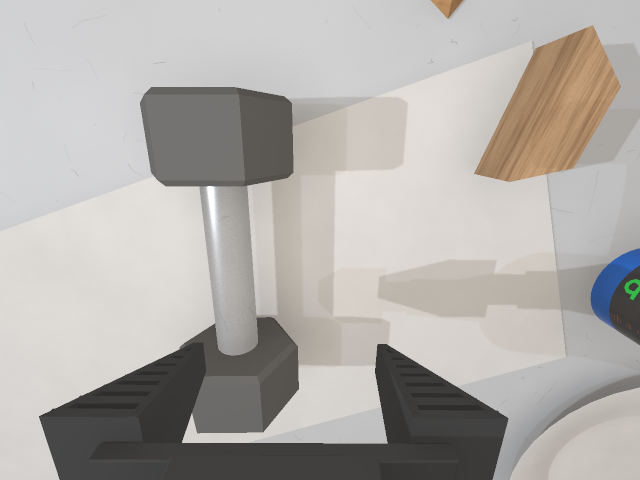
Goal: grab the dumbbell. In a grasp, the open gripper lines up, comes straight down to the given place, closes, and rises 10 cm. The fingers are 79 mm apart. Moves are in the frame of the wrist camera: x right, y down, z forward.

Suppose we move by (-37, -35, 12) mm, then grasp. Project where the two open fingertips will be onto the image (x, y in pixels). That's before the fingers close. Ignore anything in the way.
(139, 278) and (298, 280)

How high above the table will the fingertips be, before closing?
53 mm

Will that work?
No.

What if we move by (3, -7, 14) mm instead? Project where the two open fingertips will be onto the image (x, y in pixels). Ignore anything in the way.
(220, 331) and (376, 333)

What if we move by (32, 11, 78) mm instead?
(290, 331) and (401, 332)

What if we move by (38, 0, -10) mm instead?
(285, 365) and (468, 367)

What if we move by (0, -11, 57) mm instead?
(237, 306) and (360, 307)

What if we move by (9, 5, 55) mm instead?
(251, 333) and (375, 334)

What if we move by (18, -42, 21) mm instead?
(253, 261) and (402, 263)

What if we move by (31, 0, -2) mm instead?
(271, 358) and (444, 359)

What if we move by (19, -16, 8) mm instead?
(250, 318) and (412, 320)
